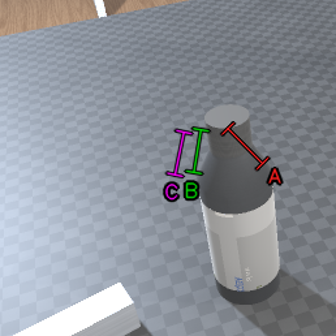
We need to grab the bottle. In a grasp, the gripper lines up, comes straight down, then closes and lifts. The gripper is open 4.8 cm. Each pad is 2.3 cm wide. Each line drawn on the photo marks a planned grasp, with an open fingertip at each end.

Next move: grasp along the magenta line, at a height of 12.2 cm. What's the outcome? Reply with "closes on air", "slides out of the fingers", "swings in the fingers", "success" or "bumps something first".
closes on air
